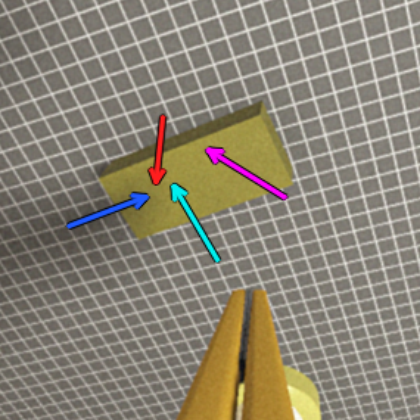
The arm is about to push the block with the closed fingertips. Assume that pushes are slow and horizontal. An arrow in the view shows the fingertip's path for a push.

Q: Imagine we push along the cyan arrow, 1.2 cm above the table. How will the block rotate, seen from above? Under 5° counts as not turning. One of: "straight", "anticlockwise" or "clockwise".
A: clockwise
